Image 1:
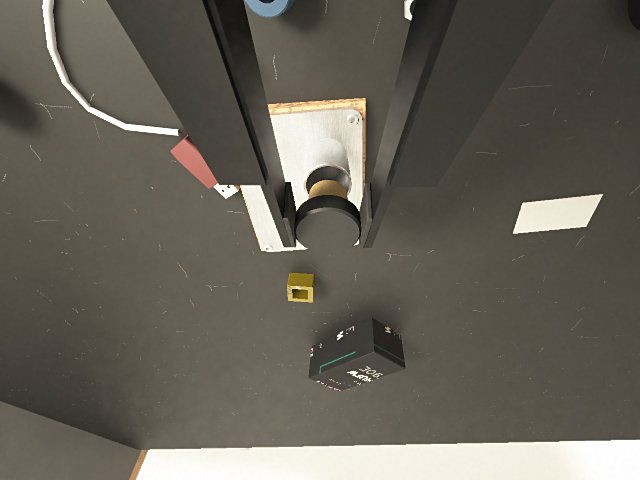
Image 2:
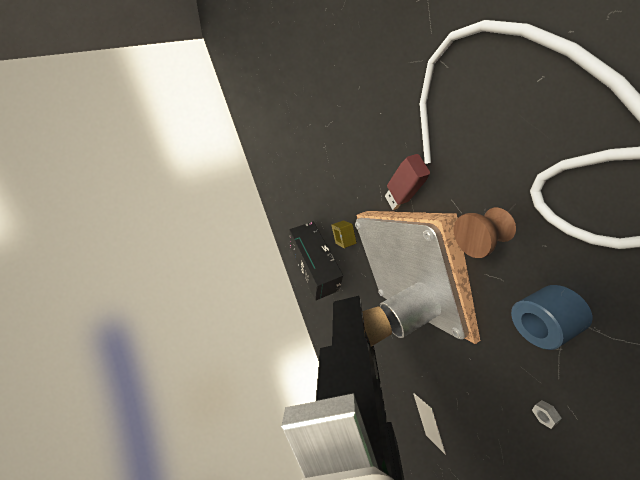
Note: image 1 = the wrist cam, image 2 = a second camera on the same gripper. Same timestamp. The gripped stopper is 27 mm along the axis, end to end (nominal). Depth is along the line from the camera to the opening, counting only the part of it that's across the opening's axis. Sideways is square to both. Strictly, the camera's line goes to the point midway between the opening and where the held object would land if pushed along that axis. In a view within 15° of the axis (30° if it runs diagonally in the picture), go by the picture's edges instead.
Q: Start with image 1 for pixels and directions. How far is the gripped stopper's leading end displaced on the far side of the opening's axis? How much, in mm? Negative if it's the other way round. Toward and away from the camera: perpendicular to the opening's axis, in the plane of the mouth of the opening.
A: 3.5
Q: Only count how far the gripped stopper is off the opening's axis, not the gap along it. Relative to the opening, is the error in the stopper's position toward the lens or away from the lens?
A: Away from the lens
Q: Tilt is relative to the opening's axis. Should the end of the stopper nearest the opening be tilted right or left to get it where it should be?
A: left
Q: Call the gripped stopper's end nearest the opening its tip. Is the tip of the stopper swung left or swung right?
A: It's swung right.
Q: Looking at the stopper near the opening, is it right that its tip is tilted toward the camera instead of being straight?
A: Yes
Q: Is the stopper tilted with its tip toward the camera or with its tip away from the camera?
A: It's tilted 6° with its tip toward the camera.
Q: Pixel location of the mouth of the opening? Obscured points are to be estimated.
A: [327, 185]
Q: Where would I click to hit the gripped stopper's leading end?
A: [328, 195]
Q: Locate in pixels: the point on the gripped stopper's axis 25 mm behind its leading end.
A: [327, 231]
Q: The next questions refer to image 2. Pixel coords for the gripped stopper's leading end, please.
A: [384, 320]
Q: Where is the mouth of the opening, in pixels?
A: [390, 320]
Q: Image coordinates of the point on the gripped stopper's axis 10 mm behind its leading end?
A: [370, 326]
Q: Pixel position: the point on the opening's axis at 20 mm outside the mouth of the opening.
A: [364, 336]
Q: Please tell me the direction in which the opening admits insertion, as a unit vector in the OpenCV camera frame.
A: [0.87, -0.40, 0.29]
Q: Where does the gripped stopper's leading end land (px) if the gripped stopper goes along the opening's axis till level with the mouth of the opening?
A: [387, 318]
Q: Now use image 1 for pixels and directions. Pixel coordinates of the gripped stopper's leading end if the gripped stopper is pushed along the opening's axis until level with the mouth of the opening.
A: [327, 191]
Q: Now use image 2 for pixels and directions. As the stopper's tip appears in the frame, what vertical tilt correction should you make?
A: Tip tilted up
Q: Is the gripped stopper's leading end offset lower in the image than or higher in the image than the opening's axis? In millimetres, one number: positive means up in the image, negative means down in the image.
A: 2.1
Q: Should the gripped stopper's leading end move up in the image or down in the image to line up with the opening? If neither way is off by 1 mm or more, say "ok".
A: Down
